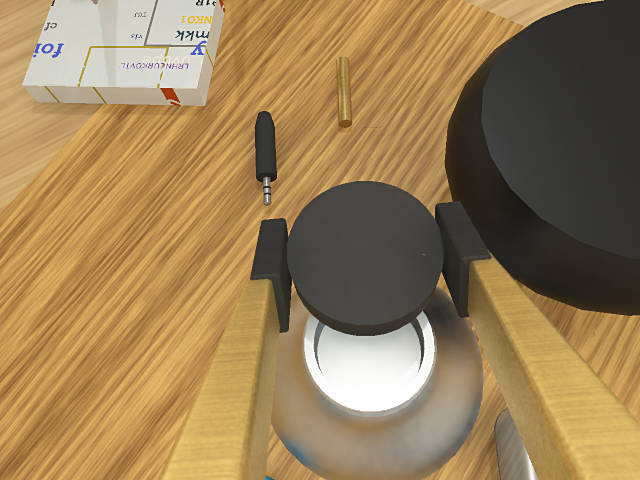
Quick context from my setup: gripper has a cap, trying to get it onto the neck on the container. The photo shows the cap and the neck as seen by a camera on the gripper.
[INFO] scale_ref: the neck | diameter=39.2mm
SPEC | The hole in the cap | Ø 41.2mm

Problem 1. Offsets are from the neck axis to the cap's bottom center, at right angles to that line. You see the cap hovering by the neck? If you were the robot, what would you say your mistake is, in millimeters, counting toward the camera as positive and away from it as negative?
-23.9 mm

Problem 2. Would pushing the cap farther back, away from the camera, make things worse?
Yes

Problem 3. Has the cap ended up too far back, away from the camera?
Yes
